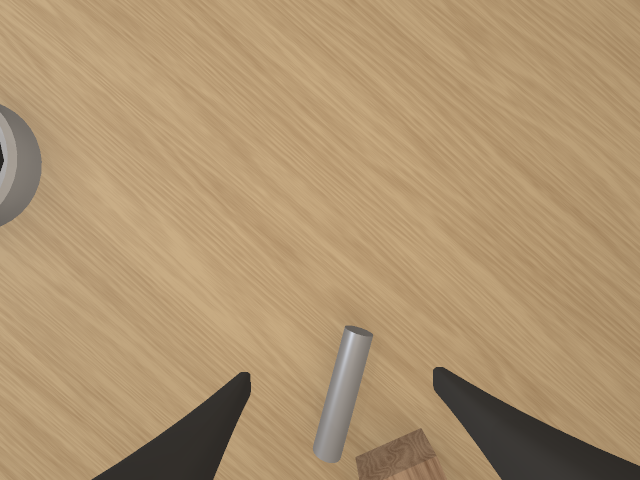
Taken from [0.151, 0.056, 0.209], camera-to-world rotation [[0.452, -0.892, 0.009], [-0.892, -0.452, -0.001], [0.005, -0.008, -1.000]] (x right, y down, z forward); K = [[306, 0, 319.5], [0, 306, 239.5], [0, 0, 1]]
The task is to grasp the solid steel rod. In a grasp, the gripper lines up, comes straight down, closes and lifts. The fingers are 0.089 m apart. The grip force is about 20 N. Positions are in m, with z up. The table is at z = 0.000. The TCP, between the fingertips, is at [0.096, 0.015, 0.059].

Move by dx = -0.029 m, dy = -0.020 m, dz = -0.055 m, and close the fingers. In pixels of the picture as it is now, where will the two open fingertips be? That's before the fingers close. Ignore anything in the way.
[276, 398] and [409, 395]

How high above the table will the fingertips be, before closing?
0.005 m

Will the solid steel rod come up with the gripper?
No.

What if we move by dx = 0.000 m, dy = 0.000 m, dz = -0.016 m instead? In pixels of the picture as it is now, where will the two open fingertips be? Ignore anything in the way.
[257, 369] and [421, 365]

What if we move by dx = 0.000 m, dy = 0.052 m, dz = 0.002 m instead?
[152, 336] and [337, 331]

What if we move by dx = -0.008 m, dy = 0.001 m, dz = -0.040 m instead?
[257, 364] and [401, 361]

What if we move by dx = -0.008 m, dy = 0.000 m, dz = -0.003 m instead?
[244, 395] and [423, 390]
